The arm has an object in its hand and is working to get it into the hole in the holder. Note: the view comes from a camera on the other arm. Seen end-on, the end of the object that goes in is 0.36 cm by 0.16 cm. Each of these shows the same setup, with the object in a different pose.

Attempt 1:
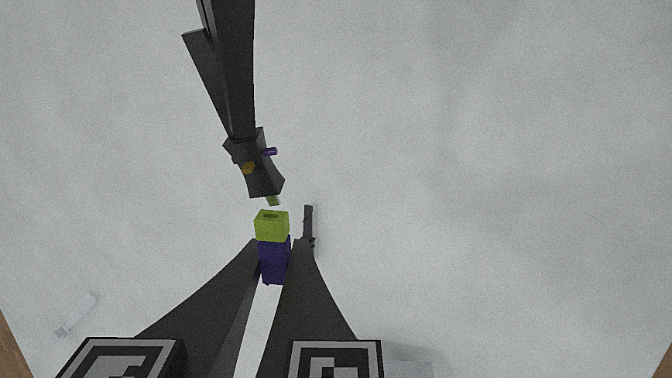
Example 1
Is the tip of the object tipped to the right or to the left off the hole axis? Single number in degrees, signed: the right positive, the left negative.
16
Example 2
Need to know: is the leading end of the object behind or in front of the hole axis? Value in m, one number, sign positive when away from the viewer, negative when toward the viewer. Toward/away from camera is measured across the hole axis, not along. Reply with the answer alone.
0.005
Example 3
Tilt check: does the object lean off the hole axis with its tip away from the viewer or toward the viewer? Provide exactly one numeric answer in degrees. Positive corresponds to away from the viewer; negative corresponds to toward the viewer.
5
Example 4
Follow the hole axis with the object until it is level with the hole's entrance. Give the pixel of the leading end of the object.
(275, 205)
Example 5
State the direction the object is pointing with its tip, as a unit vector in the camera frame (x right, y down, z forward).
[0.21, 0.72, 0.66]
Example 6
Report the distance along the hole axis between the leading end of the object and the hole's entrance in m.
0.001 m

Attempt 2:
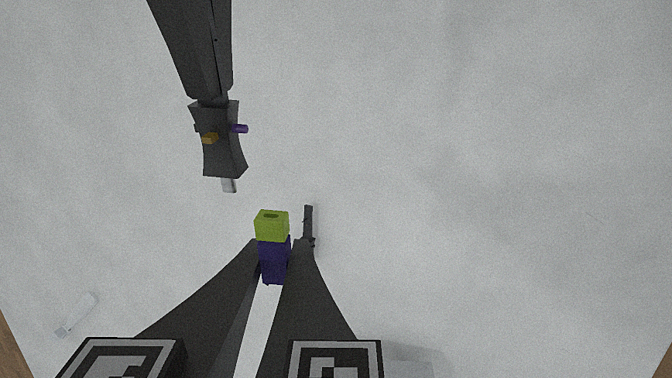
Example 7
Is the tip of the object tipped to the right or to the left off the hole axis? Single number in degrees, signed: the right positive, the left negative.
0
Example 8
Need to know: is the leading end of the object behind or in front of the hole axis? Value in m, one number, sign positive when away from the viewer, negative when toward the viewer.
0.000
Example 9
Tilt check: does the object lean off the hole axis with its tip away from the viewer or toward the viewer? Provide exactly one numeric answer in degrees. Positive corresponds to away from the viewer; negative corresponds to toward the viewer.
0
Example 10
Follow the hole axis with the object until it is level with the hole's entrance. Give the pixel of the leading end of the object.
(235, 220)
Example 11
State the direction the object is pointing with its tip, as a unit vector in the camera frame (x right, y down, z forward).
[-0.04, 0.83, 0.56]
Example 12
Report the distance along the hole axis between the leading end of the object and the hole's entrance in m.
0.009 m

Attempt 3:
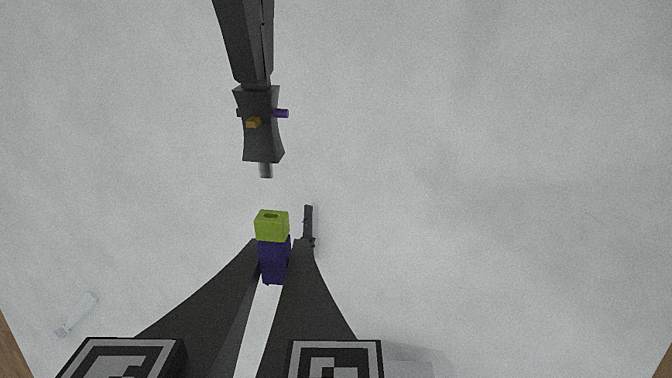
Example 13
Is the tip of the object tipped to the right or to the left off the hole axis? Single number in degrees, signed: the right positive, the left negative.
0
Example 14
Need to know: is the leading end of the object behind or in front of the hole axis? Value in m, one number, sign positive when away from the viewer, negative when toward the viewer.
0.000
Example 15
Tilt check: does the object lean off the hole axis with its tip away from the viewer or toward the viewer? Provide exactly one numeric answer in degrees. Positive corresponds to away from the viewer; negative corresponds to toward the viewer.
0
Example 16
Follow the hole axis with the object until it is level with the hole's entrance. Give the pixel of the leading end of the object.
(271, 215)
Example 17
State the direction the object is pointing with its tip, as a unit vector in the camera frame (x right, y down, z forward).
[-0.04, 0.83, 0.56]
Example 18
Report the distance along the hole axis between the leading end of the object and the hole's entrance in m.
0.011 m

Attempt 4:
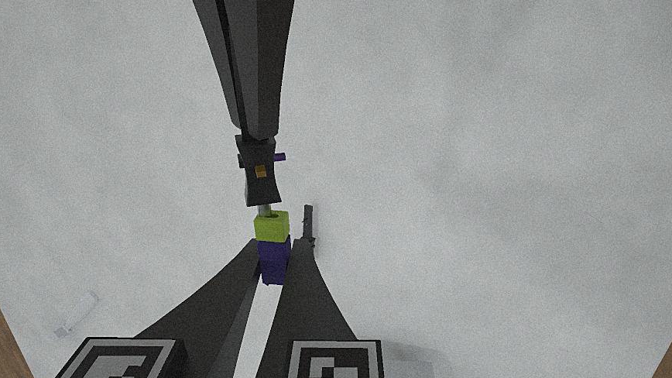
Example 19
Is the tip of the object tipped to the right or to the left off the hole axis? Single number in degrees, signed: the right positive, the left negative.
0
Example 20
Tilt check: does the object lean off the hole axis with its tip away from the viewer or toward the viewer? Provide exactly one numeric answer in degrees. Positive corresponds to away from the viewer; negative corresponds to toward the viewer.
2
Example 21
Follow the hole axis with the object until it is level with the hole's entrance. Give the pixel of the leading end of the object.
(265, 215)
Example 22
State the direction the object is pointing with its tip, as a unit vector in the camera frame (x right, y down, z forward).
[-0.04, 0.81, 0.59]
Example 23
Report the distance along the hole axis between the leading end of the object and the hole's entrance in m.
0.000 m

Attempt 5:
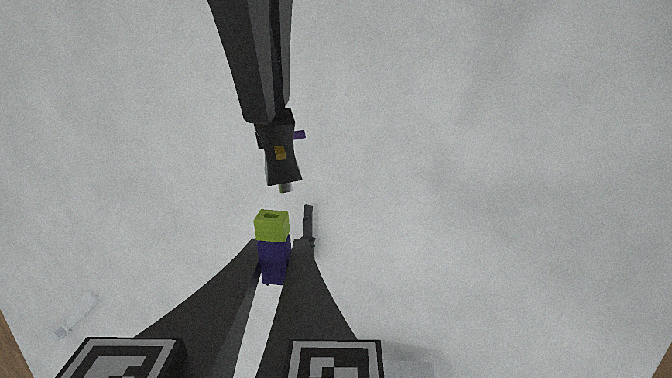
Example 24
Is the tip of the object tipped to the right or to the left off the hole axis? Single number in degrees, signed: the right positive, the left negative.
4
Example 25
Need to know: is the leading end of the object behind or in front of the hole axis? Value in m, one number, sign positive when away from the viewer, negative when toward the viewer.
0.001
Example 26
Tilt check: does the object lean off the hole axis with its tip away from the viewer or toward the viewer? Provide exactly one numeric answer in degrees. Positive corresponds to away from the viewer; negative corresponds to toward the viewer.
13
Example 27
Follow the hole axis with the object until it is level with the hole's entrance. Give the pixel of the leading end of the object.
(287, 210)
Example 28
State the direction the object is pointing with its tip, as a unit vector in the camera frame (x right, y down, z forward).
[-0.01, 0.68, 0.73]
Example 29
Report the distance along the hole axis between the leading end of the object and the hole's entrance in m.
0.006 m

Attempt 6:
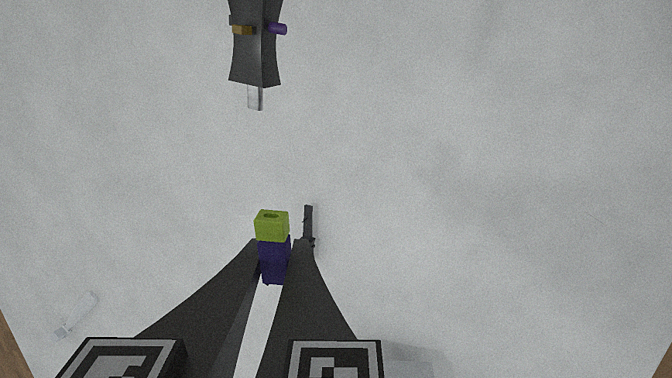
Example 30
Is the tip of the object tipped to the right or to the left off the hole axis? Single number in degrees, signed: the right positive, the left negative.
-7
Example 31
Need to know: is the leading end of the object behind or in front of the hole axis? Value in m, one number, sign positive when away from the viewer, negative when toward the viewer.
-0.002
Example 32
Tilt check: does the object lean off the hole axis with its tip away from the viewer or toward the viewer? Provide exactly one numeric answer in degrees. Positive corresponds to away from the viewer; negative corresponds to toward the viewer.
-2
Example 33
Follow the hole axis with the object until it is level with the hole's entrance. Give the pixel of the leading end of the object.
(268, 219)
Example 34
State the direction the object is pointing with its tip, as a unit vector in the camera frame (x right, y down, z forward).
[-0.14, 0.86, 0.50]
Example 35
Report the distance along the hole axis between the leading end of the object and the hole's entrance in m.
0.029 m

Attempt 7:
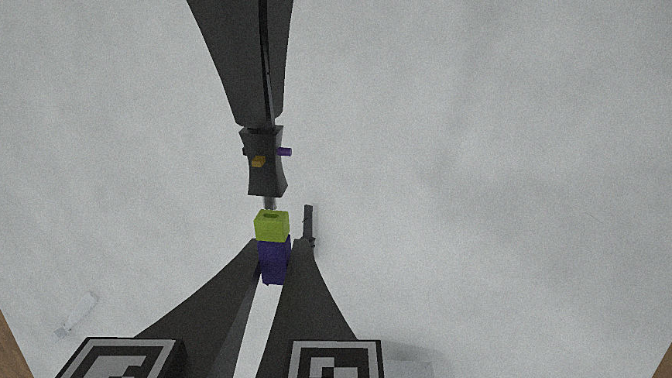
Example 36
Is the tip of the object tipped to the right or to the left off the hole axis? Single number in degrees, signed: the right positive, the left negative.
0
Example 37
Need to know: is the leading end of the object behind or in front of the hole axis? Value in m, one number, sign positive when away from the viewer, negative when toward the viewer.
0.000
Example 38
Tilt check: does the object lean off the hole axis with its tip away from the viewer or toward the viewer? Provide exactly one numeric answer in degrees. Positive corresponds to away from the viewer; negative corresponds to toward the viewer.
0
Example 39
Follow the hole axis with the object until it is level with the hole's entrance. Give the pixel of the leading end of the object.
(271, 215)
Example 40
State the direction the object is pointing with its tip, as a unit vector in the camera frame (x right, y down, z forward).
[-0.04, 0.83, 0.56]
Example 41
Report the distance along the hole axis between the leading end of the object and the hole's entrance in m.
0.002 m

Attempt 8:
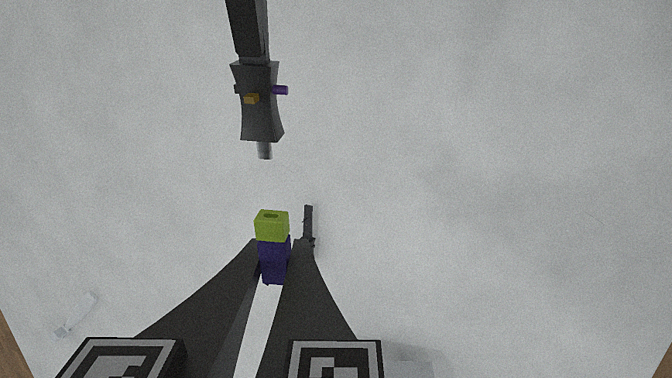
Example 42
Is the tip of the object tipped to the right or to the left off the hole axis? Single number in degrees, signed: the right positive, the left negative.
0
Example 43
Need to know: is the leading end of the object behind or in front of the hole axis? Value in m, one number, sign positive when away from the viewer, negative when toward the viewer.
0.000
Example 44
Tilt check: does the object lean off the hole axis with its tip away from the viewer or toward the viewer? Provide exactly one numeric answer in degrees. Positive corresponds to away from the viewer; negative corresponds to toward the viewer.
0
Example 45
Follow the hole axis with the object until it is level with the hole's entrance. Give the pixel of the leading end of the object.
(271, 215)
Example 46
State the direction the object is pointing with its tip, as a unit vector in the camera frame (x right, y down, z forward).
[-0.04, 0.83, 0.56]
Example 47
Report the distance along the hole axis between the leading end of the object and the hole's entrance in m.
0.016 m
